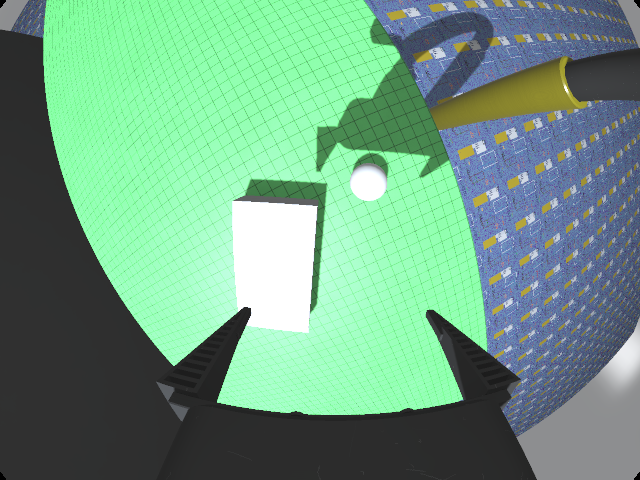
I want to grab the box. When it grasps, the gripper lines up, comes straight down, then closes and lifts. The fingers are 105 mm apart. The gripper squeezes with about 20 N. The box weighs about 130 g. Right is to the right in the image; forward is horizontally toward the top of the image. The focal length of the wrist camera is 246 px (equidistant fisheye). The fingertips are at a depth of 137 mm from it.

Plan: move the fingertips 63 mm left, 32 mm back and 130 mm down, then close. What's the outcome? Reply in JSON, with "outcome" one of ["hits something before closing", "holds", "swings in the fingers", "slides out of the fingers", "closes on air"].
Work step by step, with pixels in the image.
Open fingertips: [233, 267] and [324, 270]
Their height above the table: 24 mm
Way in: clear.
The fingers overlap it by 15 mm from their tips.
Width at the pads: 85 mm
Once gripped, the pads press on it head-on.
Weight: about 130 g
Center of mass: [275, 266], 3 mm horizontally from the middle of where it's gripped
The pads can hold that.
Answer: {"outcome": "holds"}
